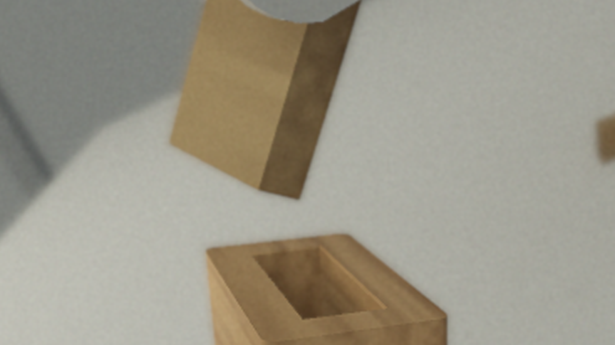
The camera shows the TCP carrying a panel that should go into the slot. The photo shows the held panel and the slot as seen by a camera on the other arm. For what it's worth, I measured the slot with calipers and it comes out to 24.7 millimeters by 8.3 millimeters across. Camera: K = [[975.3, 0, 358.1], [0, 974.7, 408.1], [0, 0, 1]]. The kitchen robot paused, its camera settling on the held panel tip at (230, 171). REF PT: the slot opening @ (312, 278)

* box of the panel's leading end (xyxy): [167, 144, 300, 202]
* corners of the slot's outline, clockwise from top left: (252, 253), (319, 245), (384, 307), (304, 318)
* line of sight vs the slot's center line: 73 degrees
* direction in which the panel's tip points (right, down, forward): [-0.32, 0.90, 0.29]
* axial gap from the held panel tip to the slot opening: 7 mm
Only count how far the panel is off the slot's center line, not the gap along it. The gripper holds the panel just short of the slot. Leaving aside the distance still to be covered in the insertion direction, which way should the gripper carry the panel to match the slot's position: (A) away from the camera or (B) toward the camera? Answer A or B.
B
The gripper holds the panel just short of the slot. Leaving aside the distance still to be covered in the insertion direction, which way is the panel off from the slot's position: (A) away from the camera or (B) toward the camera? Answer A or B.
A
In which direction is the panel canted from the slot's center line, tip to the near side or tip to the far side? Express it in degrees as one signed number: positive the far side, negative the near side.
-5
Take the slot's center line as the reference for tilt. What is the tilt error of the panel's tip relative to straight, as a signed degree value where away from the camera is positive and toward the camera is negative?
-5°
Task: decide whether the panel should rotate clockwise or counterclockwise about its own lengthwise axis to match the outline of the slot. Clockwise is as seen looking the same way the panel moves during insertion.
clockwise
